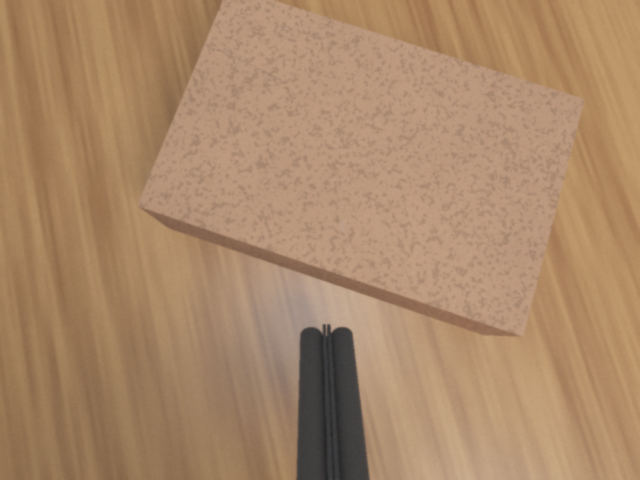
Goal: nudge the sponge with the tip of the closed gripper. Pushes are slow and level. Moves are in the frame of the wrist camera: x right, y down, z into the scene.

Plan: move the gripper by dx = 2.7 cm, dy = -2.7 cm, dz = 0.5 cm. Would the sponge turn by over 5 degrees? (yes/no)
yes

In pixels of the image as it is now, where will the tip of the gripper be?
(431, 248)
